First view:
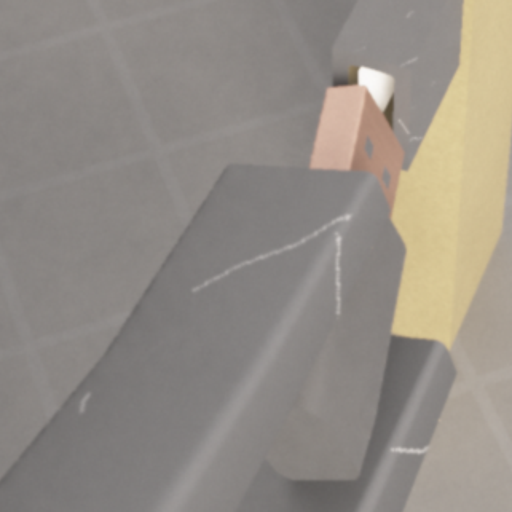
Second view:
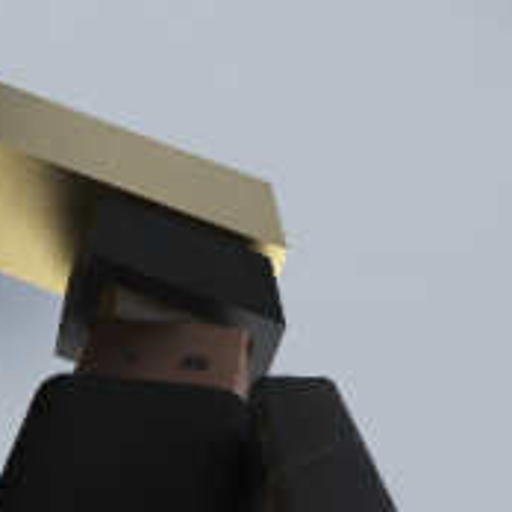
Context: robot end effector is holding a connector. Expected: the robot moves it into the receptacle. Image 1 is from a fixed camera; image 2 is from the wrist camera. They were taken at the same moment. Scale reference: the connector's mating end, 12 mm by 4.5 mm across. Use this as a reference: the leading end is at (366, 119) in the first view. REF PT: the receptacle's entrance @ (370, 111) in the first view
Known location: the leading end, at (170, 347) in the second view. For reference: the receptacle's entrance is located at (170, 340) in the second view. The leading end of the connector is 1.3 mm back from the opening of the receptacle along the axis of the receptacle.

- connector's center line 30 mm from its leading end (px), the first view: (314, 369)
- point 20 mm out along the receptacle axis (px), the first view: (298, 252)
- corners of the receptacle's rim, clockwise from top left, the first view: (348, 63), (394, 77), (392, 156), (348, 143)
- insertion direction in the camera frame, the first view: [0.39, -0.72, 0.57]
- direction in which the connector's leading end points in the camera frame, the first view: [0.19, -0.82, 0.54]
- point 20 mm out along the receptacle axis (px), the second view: (172, 453)
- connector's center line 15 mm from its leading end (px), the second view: (137, 460)
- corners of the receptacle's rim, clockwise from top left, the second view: (106, 283), (256, 339), (234, 398), (83, 342)
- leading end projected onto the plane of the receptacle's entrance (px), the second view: (170, 341)
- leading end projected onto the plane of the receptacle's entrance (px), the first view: (371, 111)
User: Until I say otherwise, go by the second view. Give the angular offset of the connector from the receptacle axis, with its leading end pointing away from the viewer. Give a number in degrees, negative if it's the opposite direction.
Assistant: -9
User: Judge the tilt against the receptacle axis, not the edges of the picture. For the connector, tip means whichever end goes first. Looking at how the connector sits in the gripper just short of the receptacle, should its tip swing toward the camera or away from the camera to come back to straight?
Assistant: Its tip should swing 9° away from the camera.
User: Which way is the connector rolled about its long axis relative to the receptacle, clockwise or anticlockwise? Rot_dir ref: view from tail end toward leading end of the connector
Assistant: anticlockwise
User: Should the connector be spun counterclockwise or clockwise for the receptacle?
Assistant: Clockwise
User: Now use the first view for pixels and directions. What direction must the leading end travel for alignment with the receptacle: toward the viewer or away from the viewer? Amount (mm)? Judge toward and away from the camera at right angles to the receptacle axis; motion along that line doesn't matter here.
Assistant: 0.0 mm
